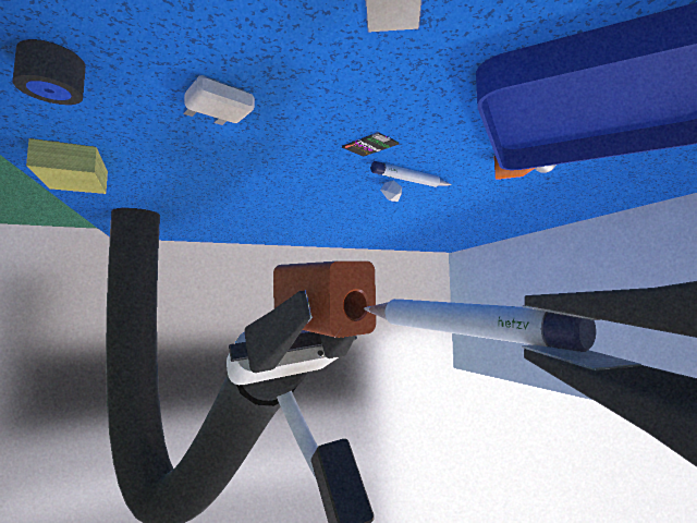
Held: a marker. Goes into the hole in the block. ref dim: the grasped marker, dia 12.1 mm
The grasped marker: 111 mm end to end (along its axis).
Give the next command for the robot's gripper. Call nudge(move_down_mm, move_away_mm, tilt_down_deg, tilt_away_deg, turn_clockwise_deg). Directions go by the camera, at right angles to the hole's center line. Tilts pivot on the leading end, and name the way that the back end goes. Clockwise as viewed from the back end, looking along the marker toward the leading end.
nudge(-1.4, 1.6, 0, 0, 0)
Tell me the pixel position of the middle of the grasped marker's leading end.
[365, 308]
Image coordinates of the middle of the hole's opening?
[356, 305]
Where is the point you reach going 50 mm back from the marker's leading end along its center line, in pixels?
[436, 316]
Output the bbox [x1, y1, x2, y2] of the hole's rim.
[344, 290, 367, 319]
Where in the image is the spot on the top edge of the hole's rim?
[357, 290]
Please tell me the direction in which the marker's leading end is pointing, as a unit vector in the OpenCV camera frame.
[-0.57, 0.05, 0.82]
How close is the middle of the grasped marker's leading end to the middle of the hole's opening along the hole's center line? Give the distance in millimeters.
10.6 mm
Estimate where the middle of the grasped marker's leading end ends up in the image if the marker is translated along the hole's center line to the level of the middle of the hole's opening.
[353, 307]
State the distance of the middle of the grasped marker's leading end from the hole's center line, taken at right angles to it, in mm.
2.2 mm
